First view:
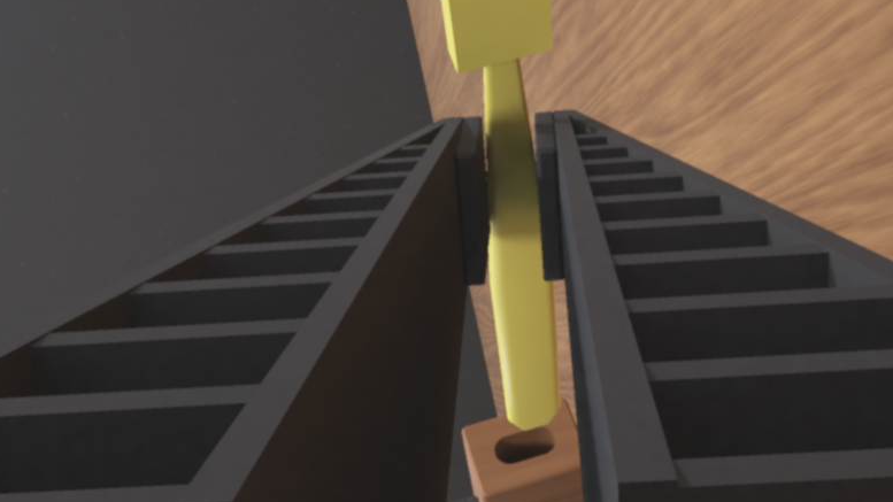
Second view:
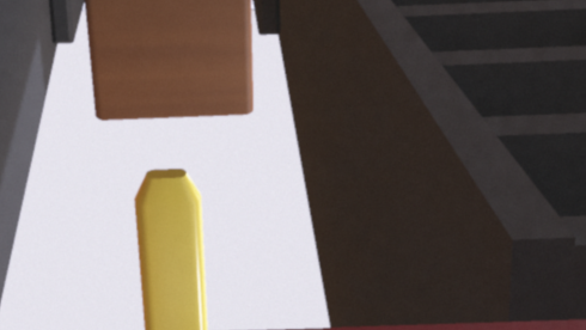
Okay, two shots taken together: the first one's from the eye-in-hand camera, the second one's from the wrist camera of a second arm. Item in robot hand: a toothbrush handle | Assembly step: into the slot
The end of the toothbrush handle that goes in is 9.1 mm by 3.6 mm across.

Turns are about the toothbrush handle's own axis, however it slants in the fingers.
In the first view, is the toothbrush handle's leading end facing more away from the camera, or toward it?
Away
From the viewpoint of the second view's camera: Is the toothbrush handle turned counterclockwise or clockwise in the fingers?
Clockwise
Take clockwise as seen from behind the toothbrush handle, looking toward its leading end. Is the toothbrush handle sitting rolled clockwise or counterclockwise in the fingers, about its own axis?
Counterclockwise
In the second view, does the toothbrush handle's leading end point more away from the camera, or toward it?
Toward
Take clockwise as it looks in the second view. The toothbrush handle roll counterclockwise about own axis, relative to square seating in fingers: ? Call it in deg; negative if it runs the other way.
-15
